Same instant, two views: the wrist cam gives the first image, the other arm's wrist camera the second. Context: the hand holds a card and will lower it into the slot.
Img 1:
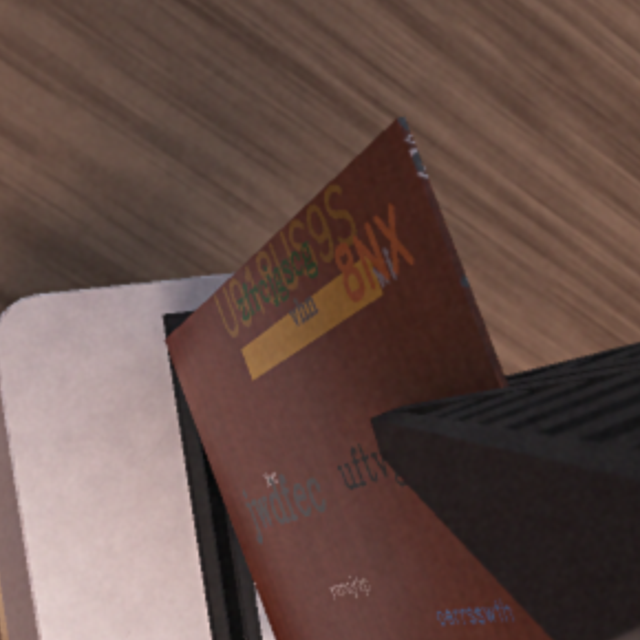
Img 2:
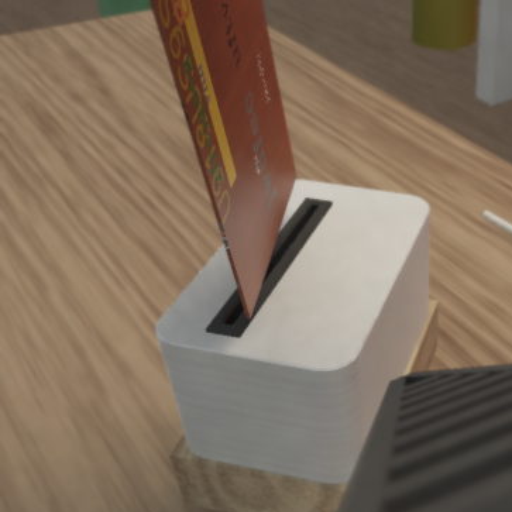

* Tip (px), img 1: (225, 499)
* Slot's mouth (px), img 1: (217, 499)
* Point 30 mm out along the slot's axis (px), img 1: (283, 503)
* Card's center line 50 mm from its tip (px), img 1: (351, 448)
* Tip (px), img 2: (274, 241)
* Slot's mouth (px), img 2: (276, 256)
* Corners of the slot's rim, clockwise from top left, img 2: (311, 203), (318, 204), (232, 323), (223, 321)
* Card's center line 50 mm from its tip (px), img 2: (227, 49)
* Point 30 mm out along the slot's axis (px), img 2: (260, 146)
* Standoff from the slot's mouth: 4.6 mm
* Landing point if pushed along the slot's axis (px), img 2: (276, 256)
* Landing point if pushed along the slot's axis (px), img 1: (217, 499)

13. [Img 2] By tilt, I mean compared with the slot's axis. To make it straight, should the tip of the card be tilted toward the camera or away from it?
The tip should be tilted 6.6° toward the camera.

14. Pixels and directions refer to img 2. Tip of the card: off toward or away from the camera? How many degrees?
Away, 6.6°

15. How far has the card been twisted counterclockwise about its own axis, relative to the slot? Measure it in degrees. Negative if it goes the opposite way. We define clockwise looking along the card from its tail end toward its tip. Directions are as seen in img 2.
9.7

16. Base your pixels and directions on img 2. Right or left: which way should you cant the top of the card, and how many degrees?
Right, 4.4 degrees

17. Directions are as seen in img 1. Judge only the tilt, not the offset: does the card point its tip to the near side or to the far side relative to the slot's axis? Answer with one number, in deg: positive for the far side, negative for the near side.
0.8
